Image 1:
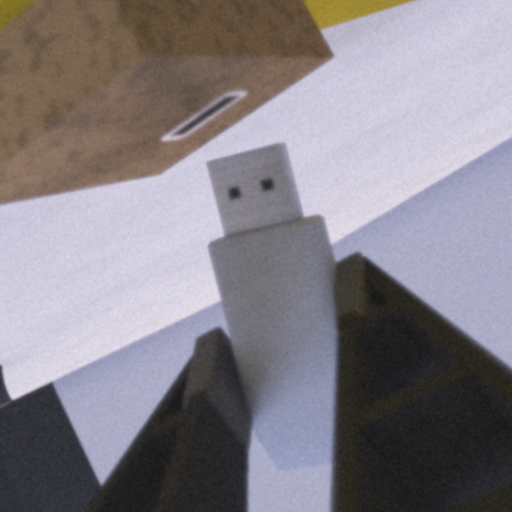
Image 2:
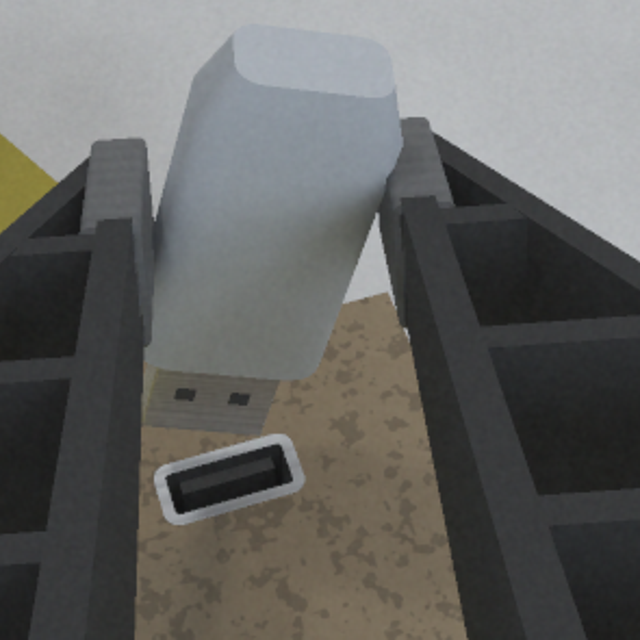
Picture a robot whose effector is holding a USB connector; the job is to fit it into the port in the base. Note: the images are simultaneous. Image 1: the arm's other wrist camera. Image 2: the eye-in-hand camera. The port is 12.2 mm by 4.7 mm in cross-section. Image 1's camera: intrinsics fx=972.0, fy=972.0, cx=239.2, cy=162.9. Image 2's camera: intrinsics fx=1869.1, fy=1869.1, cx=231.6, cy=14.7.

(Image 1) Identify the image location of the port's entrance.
(204, 115)
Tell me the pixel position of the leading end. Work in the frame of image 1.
(245, 151)
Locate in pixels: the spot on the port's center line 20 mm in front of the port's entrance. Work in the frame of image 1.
(265, 232)
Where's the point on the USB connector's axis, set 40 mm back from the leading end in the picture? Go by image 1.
(309, 406)
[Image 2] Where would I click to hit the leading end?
(199, 413)
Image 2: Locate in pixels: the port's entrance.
(229, 478)
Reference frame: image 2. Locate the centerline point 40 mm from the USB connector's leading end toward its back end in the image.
(291, 128)
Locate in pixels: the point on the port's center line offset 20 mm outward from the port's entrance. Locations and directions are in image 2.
(216, 366)
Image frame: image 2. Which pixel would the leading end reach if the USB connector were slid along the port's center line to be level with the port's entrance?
(204, 453)
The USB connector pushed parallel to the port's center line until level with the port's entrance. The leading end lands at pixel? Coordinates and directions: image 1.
(223, 109)
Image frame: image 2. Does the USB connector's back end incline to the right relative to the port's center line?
yes
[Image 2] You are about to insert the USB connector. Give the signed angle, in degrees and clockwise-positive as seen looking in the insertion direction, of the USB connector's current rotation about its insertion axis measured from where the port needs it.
+13°
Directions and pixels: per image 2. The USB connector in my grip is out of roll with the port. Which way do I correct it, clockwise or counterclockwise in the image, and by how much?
Counterclockwise, by 13°.
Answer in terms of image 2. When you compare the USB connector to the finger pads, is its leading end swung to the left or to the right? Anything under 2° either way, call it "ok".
left
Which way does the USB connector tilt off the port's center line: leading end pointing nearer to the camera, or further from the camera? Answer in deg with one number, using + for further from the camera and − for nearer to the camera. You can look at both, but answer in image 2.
-3
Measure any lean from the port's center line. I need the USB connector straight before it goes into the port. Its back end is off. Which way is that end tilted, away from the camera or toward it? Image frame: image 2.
Away from the camera.
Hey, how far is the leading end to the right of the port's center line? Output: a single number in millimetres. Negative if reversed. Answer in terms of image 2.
-2.1
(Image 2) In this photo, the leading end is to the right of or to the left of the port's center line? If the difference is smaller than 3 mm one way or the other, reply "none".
none
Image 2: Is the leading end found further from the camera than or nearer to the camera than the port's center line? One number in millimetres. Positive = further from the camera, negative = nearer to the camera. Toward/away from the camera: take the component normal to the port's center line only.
+3.2
